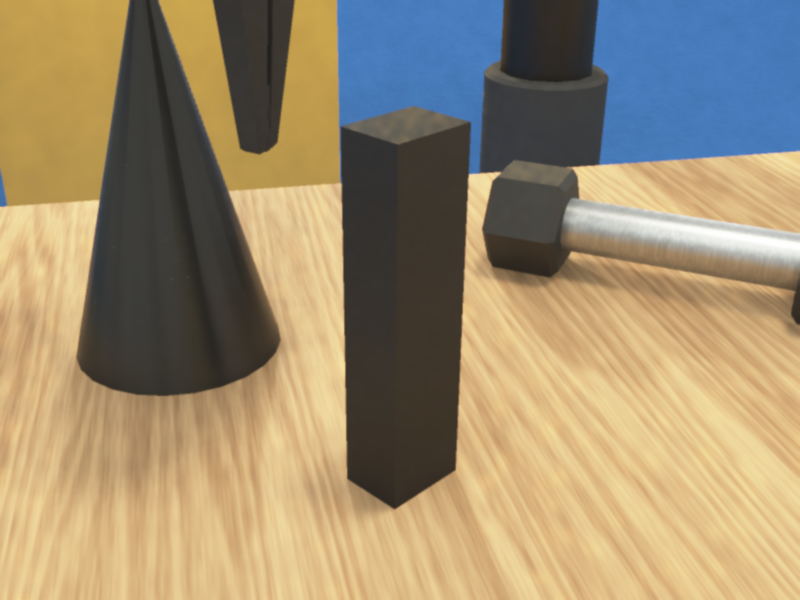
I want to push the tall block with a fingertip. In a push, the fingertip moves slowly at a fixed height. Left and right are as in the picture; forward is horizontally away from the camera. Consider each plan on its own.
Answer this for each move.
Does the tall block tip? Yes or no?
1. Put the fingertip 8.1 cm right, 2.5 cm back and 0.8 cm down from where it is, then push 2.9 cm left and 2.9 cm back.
Yes
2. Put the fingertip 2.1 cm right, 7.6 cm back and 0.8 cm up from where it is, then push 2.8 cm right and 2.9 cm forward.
Yes
